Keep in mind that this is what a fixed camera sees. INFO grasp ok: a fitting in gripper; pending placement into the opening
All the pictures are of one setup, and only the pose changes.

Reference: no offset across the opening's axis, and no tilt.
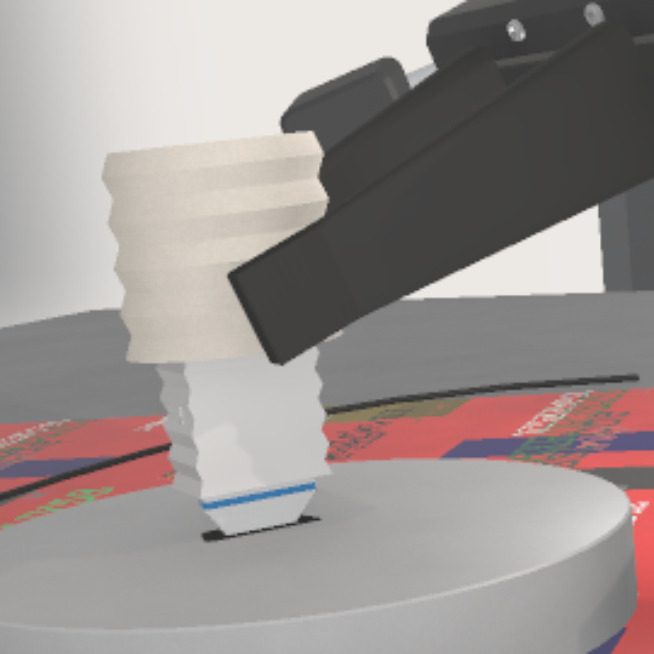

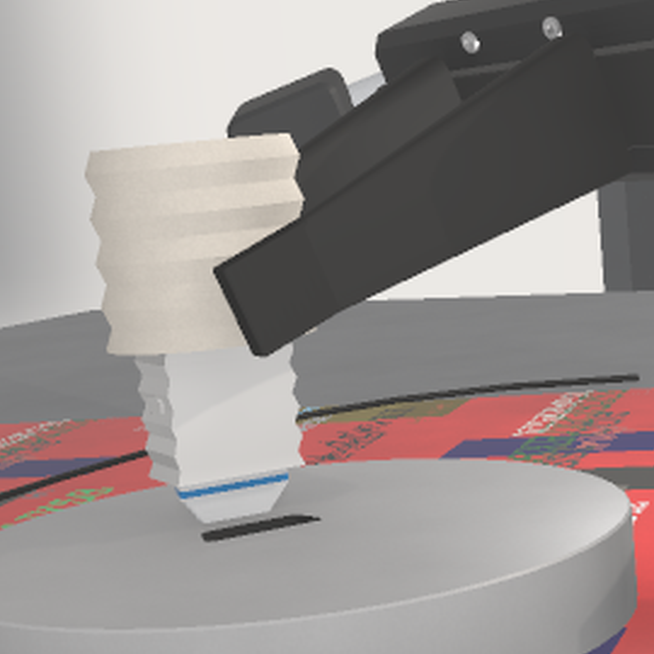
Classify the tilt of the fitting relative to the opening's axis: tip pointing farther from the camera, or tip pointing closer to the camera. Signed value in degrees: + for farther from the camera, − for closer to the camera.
0

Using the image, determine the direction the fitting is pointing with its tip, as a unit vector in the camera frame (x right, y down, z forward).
[0.09, 0.97, 0.23]

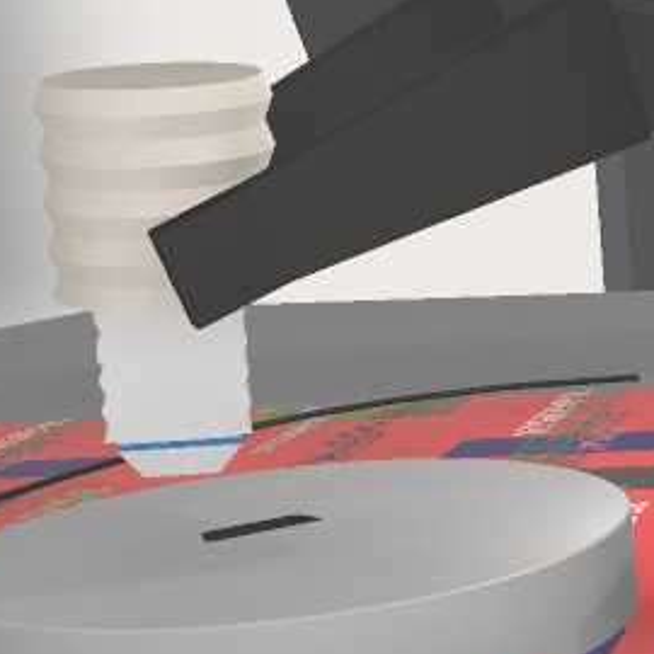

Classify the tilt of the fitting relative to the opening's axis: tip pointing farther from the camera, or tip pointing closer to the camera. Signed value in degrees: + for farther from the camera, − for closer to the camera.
9

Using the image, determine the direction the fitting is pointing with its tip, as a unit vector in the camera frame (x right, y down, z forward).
[0.03, 0.92, 0.39]

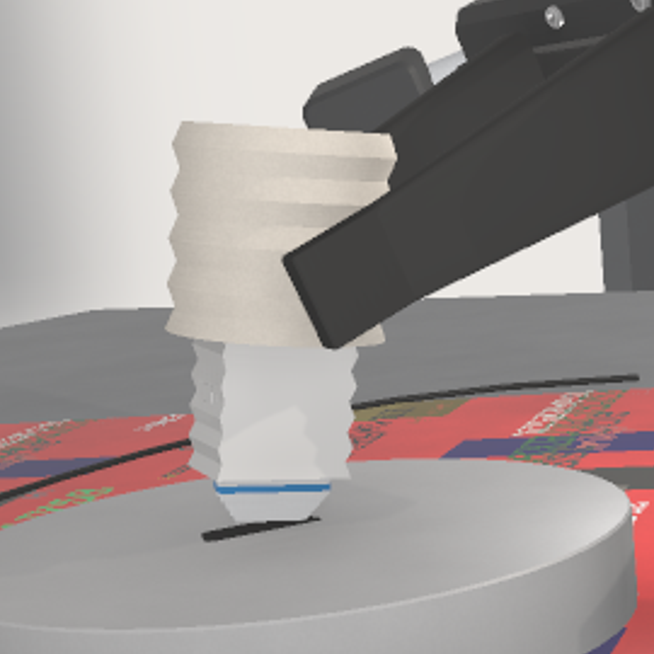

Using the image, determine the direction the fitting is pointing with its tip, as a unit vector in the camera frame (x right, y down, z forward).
[-0.06, 0.97, 0.24]

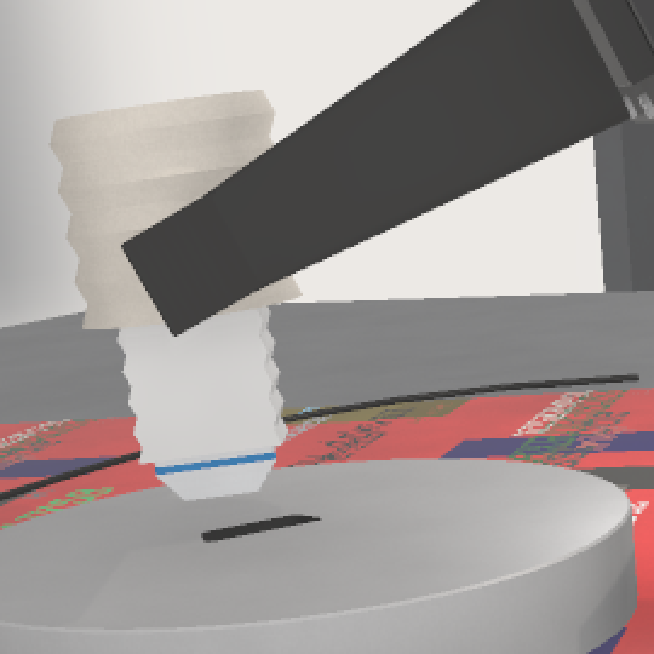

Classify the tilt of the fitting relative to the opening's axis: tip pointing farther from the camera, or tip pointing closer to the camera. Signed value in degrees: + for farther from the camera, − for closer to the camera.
0

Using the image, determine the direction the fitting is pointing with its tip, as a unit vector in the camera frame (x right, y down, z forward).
[0.14, 0.96, 0.24]

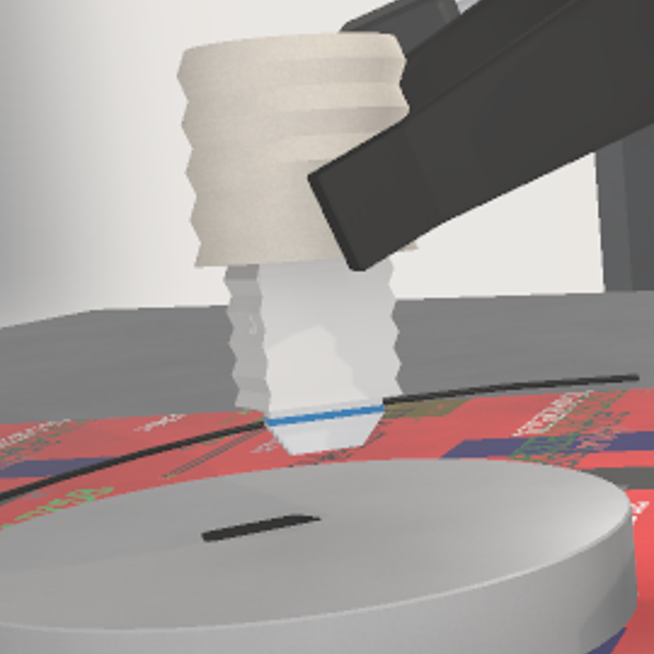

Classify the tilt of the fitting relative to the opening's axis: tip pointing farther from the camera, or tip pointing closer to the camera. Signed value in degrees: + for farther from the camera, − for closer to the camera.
-2

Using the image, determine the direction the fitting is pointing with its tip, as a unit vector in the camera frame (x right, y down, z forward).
[0.08, 0.98, 0.20]

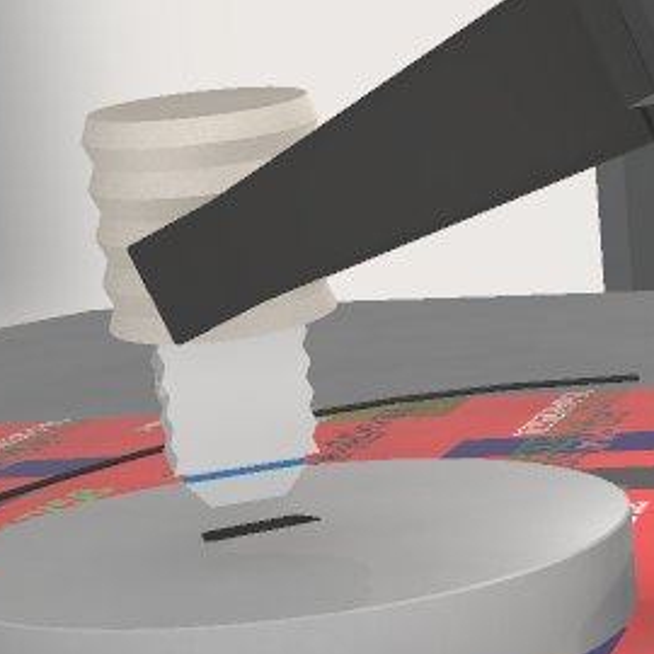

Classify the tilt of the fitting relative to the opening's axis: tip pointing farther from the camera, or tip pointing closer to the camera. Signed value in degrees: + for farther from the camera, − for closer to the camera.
8

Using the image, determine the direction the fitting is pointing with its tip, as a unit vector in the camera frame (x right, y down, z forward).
[0.09, 0.92, 0.38]

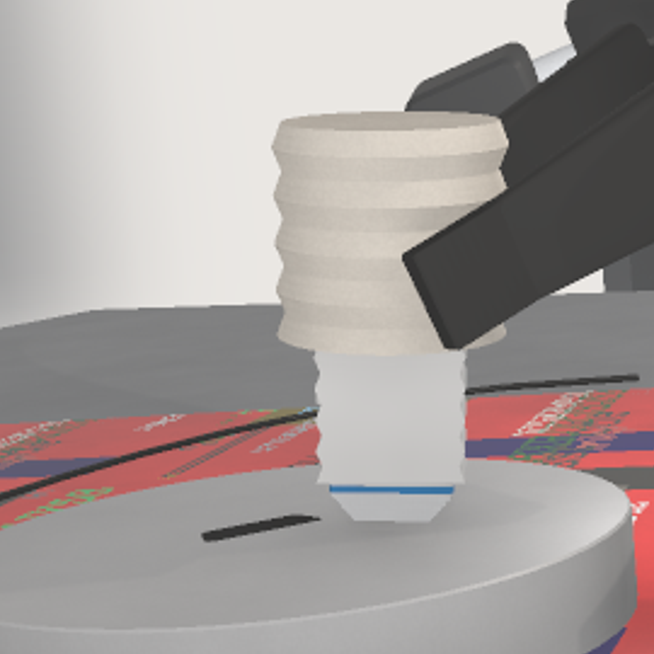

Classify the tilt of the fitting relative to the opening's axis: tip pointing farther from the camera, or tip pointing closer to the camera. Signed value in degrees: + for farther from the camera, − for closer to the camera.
6

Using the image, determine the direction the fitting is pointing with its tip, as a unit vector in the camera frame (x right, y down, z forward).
[0.02, 0.94, 0.34]
